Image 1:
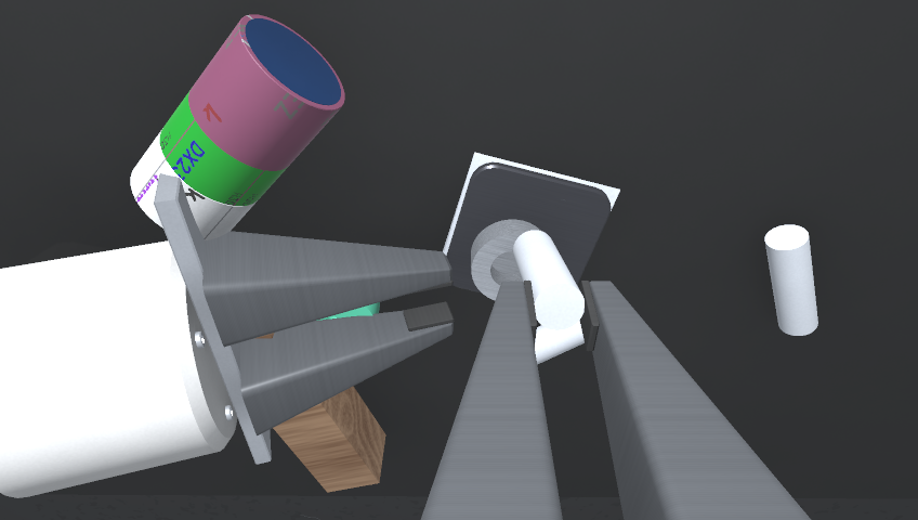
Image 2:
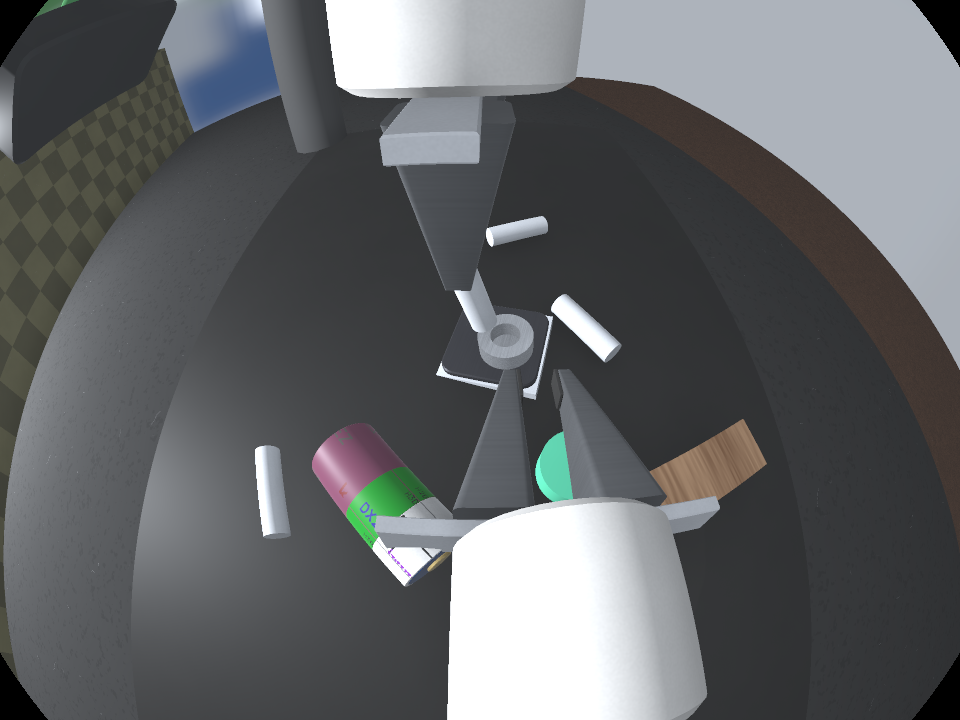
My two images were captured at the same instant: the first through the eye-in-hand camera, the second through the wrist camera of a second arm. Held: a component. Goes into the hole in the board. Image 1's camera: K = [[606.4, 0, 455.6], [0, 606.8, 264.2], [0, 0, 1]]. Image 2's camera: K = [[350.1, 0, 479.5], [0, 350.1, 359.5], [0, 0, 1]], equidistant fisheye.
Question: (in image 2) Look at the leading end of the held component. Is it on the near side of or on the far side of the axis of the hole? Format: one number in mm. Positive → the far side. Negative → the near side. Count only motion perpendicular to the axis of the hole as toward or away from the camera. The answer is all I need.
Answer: 6.7

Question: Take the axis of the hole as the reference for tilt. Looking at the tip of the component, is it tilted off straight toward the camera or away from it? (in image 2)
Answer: Toward

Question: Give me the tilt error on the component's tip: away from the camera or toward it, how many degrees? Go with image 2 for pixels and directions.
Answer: Toward the camera, 3°

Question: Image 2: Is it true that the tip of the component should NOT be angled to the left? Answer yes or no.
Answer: no

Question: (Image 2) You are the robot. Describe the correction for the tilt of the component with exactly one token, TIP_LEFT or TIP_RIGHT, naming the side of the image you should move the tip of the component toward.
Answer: TIP_LEFT

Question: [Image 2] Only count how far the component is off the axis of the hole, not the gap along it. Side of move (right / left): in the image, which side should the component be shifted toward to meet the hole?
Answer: Right

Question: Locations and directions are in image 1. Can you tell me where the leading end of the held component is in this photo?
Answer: [533, 249]

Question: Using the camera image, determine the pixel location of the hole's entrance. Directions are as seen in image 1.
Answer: [512, 269]

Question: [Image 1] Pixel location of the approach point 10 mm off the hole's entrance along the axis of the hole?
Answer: [515, 286]

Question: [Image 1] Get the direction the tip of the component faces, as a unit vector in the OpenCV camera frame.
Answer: [-0.04, -0.37, 0.93]

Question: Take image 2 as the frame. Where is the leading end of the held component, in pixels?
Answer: [484, 322]

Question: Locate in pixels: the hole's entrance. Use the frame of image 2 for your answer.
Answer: [505, 334]

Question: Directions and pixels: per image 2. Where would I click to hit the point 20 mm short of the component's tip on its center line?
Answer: [471, 293]

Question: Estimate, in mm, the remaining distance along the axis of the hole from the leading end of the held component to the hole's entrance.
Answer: 3.5 mm

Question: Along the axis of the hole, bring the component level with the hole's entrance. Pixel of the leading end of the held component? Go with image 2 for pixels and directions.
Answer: [484, 326]

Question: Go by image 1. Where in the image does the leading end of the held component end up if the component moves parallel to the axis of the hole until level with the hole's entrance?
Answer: [532, 243]
